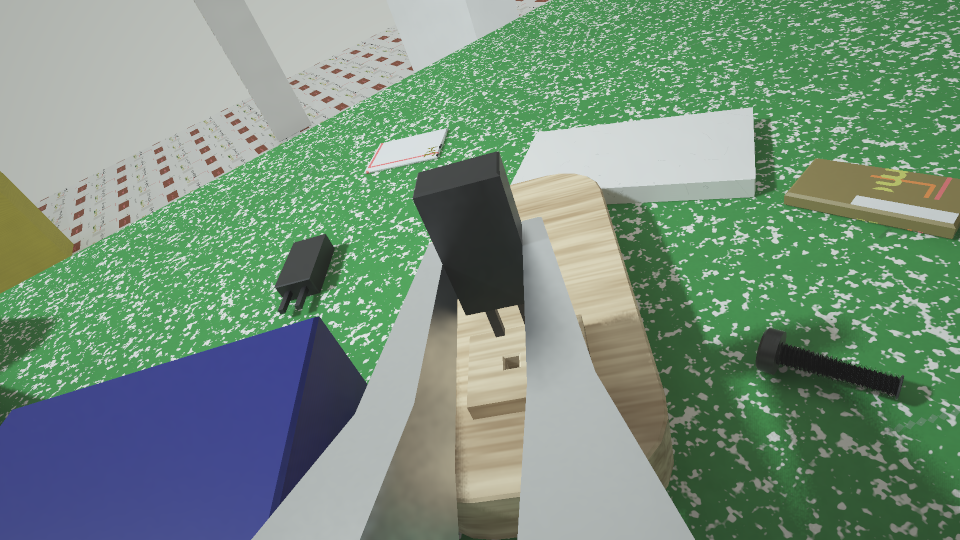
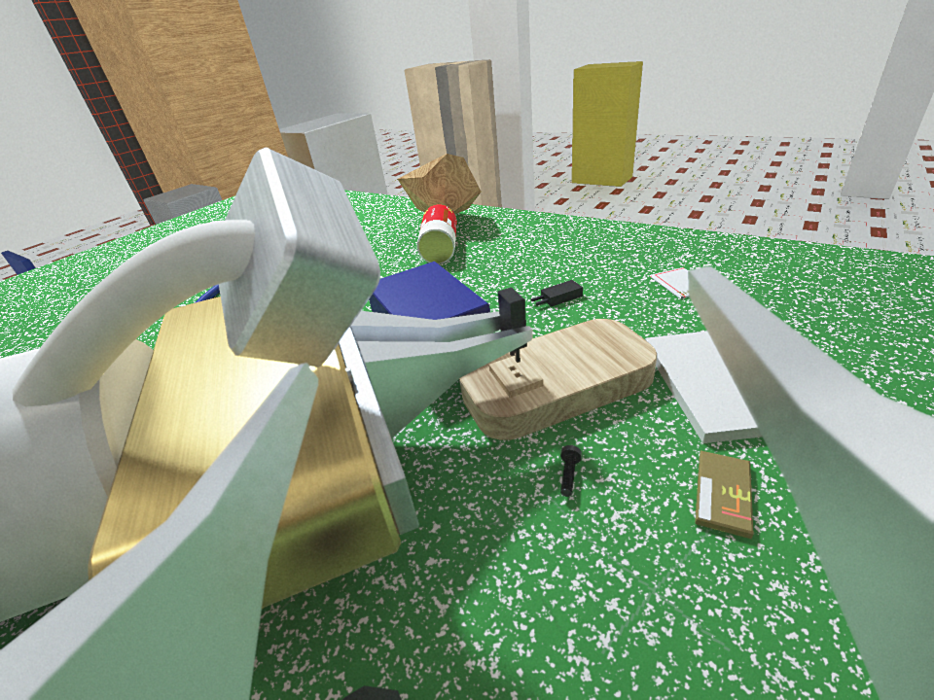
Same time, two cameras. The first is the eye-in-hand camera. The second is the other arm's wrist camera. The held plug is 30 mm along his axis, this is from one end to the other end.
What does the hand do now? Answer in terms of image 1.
It's lined up and straight, so guide it straight in.
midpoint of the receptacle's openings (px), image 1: (526, 358)
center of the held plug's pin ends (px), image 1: (515, 329)
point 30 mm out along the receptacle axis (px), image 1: (471, 215)
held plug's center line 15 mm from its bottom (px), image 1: (489, 259)
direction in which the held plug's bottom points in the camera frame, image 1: [0.30, 0.74, 0.61]
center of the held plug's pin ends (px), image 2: (515, 358)
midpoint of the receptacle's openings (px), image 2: (515, 371)
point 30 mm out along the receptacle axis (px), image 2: (511, 309)
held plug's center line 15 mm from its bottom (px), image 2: (513, 327)
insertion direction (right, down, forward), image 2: [0.10, 0.81, 0.58]
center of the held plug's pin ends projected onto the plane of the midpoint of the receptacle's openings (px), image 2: (516, 371)
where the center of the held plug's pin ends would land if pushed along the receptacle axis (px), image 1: (526, 357)
